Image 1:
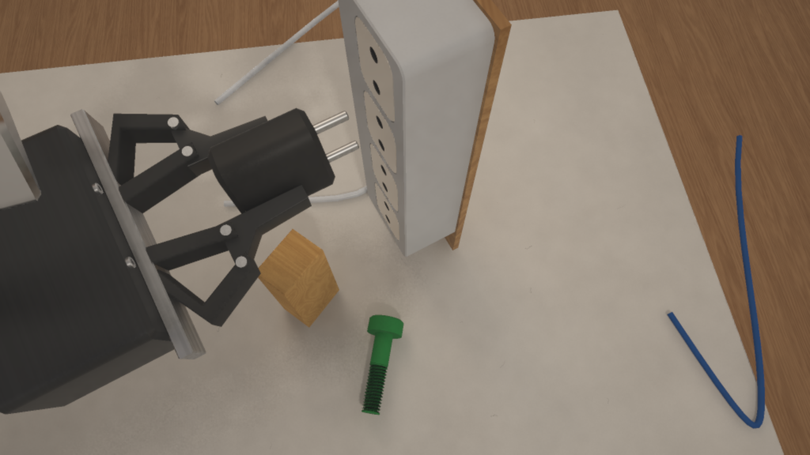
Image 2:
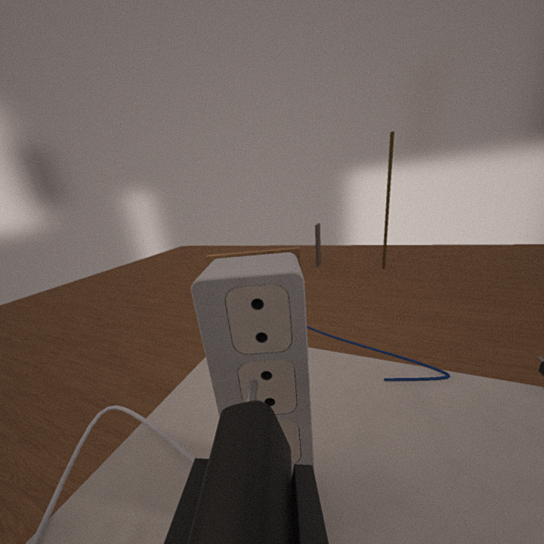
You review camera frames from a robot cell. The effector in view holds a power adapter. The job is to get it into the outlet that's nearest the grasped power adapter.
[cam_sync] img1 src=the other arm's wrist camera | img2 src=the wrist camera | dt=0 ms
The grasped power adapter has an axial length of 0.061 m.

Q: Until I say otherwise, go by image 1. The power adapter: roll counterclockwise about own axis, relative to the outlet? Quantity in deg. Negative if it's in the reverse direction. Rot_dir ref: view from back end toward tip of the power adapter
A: +13
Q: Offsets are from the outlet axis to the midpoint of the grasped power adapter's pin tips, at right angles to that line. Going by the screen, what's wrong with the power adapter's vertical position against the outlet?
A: It's high
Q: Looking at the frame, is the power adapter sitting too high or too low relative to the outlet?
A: Too high
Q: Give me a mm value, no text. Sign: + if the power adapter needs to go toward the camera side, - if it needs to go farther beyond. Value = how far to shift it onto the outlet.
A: -5.9
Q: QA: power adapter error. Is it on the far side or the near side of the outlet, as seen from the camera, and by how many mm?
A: Near side, 5.9 mm
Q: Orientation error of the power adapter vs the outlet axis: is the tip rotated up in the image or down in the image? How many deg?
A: Up, 1°
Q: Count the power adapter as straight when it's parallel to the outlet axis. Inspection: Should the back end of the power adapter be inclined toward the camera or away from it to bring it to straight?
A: The back end should be inclined 4° toward the camera.
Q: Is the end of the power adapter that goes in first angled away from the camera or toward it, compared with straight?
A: toward
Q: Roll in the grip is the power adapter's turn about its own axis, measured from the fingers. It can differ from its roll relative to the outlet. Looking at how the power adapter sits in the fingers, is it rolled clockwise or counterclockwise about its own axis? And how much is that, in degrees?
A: Counterclockwise, 23°
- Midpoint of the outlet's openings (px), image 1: (380, 134)
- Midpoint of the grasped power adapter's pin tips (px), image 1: (352, 129)
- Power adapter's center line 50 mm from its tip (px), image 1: (250, 178)
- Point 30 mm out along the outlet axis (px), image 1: (322, 161)
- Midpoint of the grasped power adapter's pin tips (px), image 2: (260, 395)
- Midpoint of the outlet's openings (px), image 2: (268, 389)
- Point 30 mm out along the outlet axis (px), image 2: (266, 444)
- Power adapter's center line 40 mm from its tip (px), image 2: (250, 499)
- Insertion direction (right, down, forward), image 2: [0.01, -0.32, 0.95]
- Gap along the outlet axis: 12.2 mm
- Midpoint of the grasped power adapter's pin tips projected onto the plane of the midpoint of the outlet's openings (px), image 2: (261, 377)
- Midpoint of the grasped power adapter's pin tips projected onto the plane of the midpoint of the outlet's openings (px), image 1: (376, 118)
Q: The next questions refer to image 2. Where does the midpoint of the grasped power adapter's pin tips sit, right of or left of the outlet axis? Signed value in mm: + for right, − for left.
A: -4.0
